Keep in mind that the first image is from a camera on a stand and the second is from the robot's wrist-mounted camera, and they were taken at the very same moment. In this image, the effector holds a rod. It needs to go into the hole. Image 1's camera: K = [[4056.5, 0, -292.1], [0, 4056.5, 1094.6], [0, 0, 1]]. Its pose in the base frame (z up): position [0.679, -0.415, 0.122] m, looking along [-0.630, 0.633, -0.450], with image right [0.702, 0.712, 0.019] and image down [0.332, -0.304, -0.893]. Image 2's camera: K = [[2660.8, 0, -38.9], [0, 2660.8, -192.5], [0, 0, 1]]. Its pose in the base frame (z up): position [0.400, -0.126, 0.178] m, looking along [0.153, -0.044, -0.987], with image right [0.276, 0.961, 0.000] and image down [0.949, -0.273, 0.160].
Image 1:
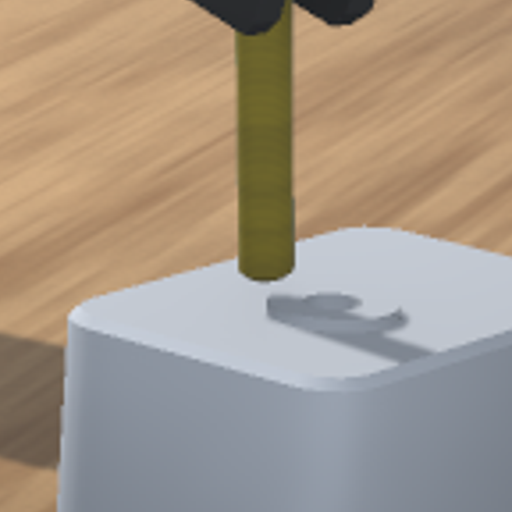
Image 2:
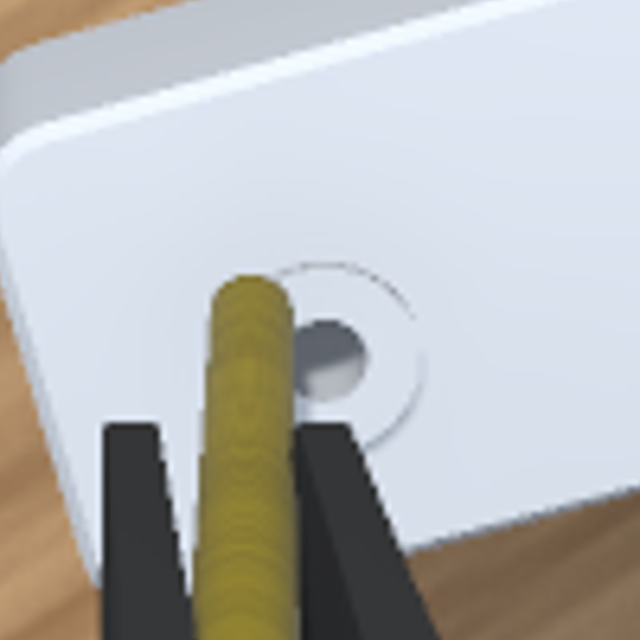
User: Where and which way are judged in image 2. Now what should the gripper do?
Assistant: Swing the rod's tail end 6° right, pivoting on its leading end. Move the rod 3.2 mm right and 5.3 mm away from the camera. Then push it straight in.
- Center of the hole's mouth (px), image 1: (333, 301)
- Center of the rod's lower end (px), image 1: (266, 274)
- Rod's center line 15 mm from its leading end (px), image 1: (264, 111)
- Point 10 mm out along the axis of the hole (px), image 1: (343, 191)
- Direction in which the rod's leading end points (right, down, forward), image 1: [0.08, 0.86, 0.50]
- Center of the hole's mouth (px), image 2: (324, 360)
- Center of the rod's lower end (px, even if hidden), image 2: (251, 310)
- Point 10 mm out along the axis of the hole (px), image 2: (347, 423)
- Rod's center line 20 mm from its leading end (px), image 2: (248, 441)
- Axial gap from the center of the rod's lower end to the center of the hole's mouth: 2.0 mm
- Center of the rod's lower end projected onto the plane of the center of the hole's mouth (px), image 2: (248, 299)
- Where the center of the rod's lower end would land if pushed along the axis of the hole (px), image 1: (264, 296)
